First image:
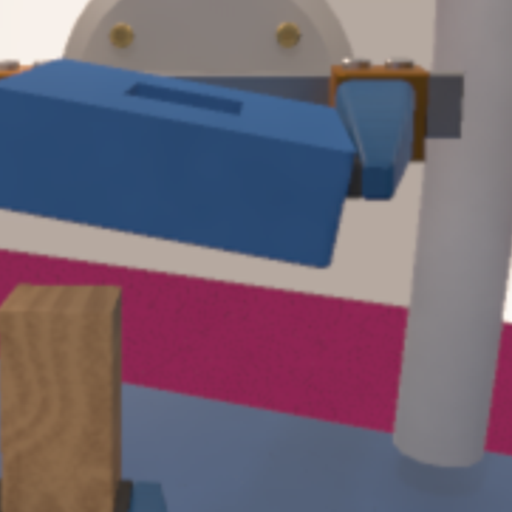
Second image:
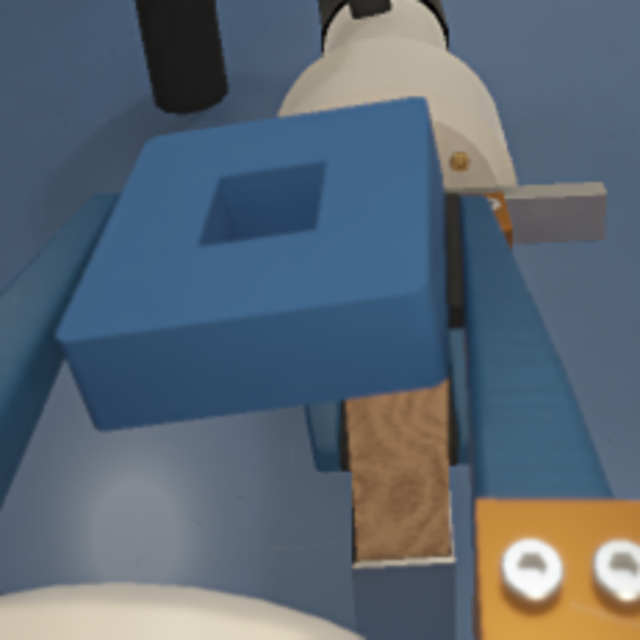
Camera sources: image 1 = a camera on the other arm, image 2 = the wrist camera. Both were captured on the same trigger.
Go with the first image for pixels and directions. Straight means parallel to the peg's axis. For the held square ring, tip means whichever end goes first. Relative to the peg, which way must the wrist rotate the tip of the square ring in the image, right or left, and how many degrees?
Right, 9 degrees
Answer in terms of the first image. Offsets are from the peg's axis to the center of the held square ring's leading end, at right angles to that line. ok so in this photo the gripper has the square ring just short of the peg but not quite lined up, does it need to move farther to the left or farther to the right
farther to the left
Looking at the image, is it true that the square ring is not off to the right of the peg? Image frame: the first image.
No
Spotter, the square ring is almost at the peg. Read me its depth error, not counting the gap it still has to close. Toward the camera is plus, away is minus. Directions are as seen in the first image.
-4.8 mm
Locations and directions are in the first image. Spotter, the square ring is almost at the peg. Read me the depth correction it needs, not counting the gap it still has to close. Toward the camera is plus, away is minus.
+4.8 mm
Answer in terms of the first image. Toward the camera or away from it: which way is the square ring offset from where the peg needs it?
Away
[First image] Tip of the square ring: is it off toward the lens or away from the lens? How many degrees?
Away from the lens, 5°
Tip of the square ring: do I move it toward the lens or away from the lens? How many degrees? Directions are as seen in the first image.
Toward the lens, 5°
